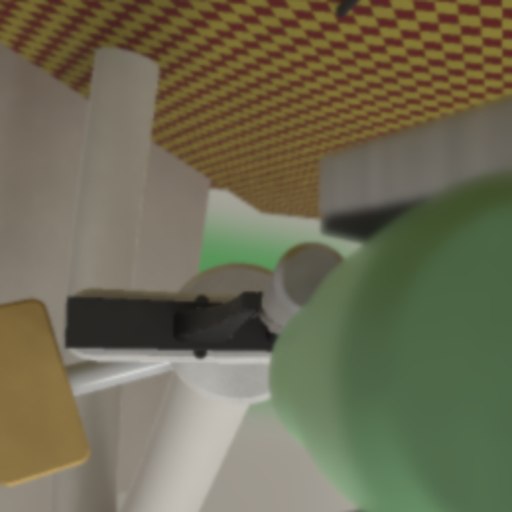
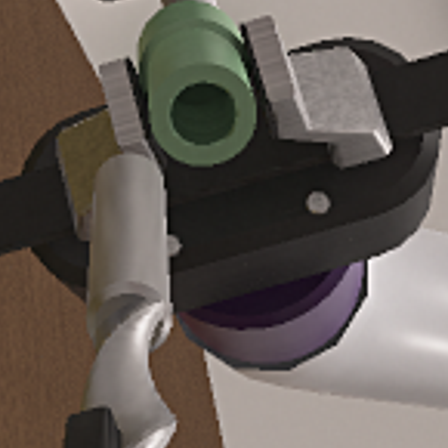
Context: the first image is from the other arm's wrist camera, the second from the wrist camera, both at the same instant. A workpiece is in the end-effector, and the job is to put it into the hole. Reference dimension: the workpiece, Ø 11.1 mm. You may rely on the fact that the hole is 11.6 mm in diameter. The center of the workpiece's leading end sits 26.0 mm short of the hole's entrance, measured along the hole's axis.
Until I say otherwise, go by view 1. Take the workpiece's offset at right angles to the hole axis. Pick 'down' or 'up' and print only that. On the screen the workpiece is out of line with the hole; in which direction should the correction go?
down

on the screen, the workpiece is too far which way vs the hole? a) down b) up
b

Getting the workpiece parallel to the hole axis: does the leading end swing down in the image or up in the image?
Up

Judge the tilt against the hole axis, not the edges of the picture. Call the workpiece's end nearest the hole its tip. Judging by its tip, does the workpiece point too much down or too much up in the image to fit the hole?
down
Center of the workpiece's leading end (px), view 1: (314, 279)
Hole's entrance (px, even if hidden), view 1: (357, 375)
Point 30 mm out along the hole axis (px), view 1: (312, 375)
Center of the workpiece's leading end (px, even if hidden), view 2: (129, 182)
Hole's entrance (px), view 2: (203, 114)
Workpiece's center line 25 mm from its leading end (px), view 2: (128, 254)
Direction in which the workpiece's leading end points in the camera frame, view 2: [0.01, -0.30, 0.95]
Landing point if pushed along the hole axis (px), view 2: (127, 132)
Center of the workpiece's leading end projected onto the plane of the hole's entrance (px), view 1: (353, 250)
